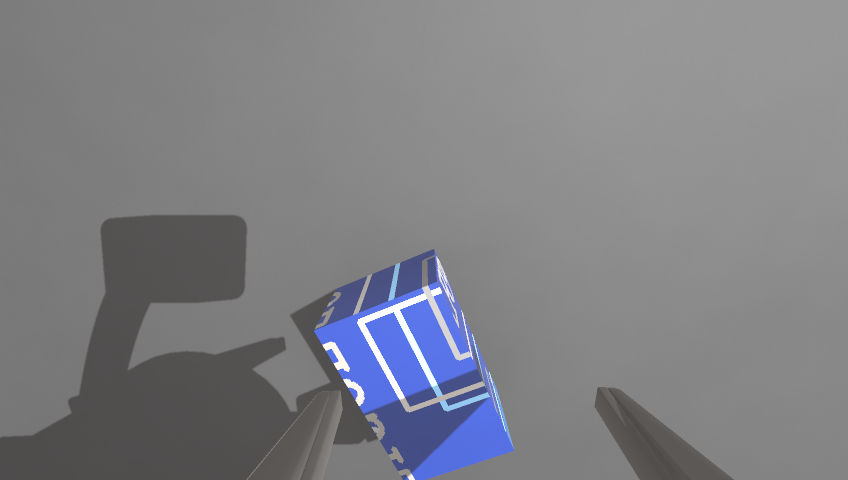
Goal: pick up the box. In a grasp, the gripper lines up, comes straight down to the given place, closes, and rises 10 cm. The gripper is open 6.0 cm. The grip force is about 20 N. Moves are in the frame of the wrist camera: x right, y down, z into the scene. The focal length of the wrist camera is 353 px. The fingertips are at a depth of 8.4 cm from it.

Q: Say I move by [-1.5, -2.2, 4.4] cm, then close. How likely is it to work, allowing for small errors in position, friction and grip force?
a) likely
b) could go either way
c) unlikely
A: c

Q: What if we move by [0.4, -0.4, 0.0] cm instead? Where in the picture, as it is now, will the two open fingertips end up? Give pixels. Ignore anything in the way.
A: [357, 380] and [610, 377]

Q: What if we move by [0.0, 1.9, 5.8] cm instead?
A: [375, 382] and [525, 380]

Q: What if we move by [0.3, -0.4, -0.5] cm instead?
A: [349, 389] and [618, 386]
